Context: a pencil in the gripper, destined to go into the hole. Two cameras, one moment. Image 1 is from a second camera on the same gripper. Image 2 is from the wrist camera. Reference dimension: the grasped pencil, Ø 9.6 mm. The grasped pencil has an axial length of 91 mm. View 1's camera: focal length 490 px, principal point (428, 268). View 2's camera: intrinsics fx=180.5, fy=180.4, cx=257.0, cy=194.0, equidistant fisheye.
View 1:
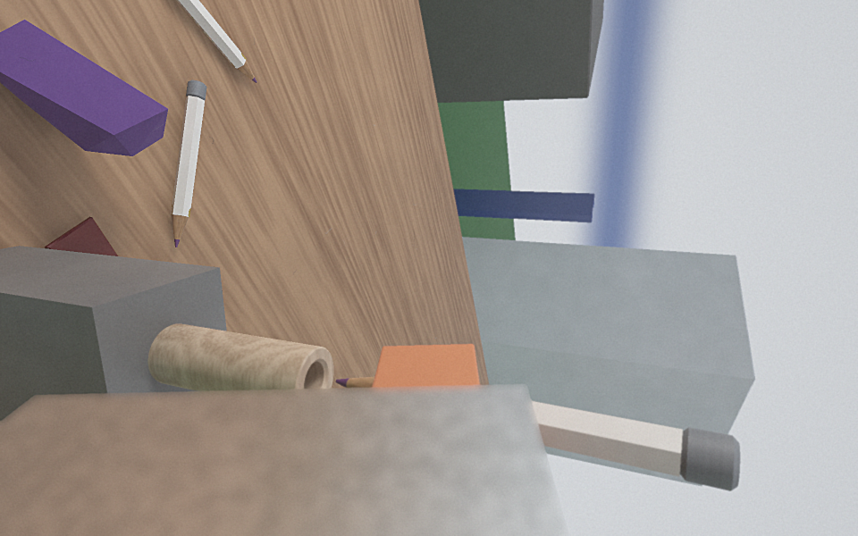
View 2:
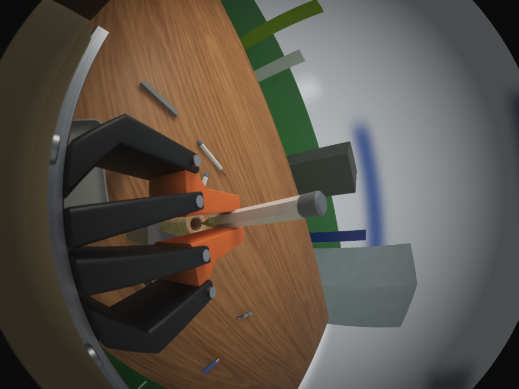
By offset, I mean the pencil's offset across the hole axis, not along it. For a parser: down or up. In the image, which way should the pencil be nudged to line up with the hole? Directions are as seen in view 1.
down

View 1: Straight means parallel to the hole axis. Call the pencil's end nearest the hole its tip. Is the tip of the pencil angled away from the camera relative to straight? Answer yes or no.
yes

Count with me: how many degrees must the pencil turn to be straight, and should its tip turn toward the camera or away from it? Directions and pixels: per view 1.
8 degrees, toward the camera.
